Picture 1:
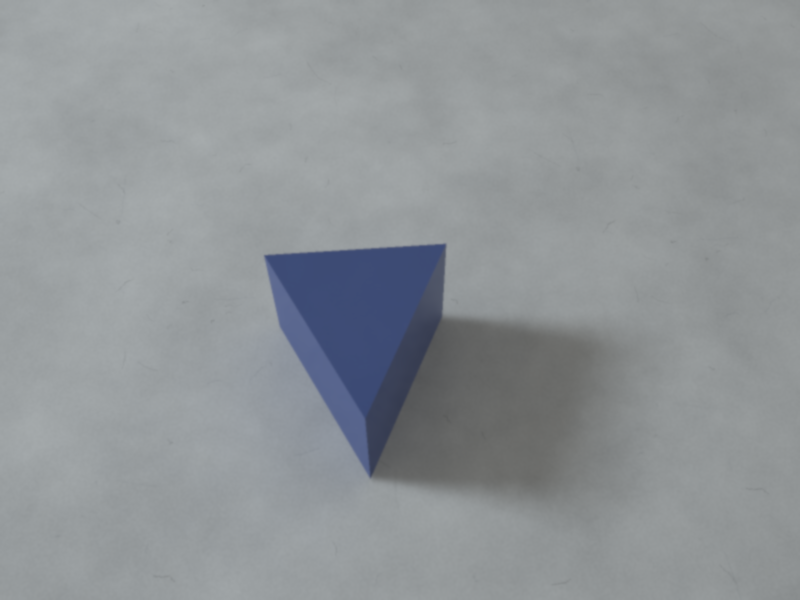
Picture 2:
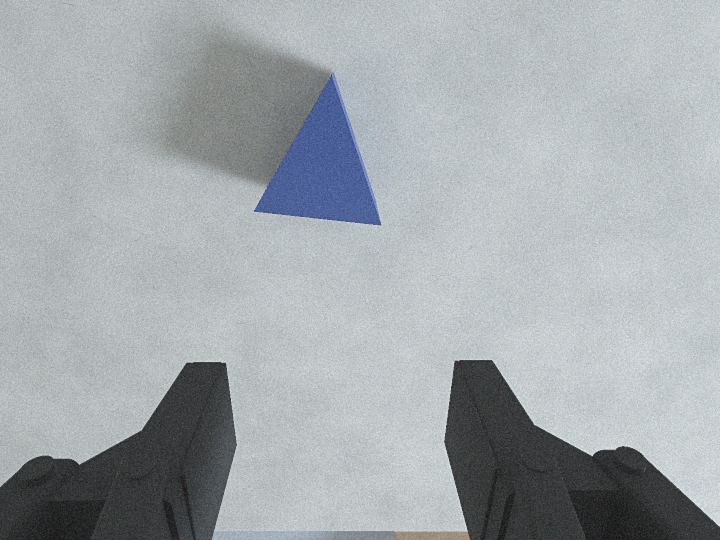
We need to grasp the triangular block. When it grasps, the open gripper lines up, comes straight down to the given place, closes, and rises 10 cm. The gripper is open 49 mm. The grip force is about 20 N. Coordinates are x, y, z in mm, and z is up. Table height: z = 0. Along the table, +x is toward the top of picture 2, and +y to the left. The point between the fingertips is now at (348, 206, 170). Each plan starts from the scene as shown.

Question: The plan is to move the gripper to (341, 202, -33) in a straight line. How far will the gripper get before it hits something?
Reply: About 129 mm

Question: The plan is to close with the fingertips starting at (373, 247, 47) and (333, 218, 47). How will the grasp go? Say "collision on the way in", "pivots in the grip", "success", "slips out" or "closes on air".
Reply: closes on air
